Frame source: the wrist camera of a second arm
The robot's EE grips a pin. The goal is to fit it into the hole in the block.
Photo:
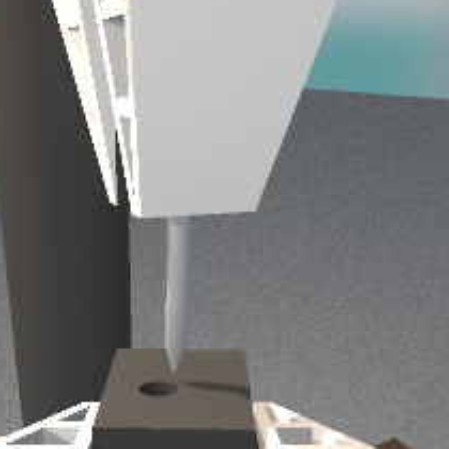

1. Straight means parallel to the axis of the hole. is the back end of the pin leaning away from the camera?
no

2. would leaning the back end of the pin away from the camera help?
yes

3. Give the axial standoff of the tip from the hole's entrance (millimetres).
1.6

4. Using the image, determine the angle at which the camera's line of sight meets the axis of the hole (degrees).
68

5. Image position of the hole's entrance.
(158,388)

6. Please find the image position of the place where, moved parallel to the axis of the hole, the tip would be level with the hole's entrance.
(174,382)

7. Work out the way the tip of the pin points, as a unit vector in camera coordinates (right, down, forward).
[-0.03, 0.93, 0.36]

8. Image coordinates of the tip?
(174,372)

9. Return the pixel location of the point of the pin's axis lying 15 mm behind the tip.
(177,278)

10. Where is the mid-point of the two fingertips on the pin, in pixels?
(180,206)

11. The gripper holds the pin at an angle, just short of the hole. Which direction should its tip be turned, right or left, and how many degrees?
Right, 2 degrees

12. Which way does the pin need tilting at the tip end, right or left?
Right

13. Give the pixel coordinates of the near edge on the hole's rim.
(158,396)

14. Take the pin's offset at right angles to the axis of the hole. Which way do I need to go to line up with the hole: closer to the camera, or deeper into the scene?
Closer to the camera.

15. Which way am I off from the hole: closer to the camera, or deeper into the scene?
Deeper into the scene.

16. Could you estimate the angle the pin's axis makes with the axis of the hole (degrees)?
7
